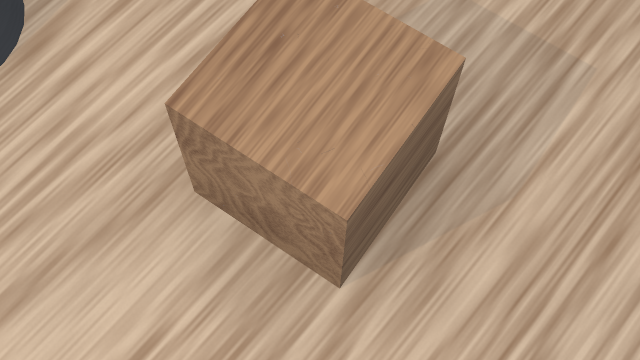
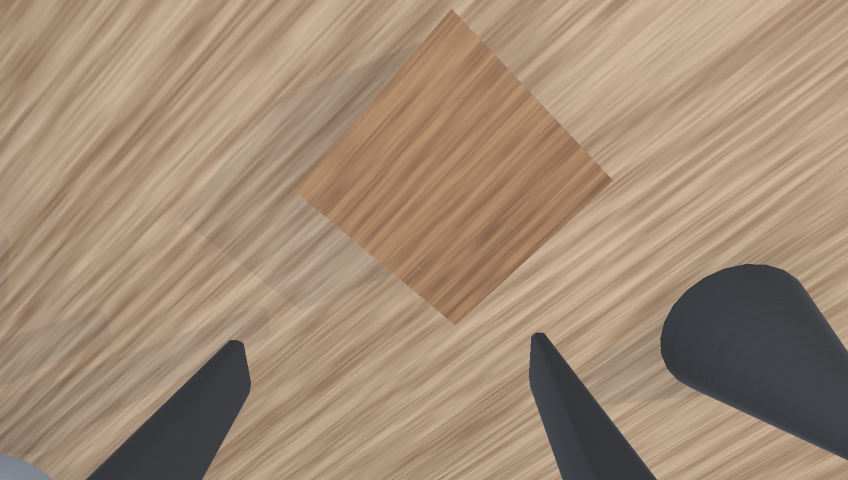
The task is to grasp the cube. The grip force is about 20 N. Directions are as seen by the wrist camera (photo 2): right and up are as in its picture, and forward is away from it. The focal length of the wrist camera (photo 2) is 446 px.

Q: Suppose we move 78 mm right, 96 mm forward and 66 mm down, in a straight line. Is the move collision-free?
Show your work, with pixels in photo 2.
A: Path of the gripper's tip: (388, 360) to (577, 450)
Height above the table: 91 mm to 23 mm
Nothing is in the way.
Answer: Yes.
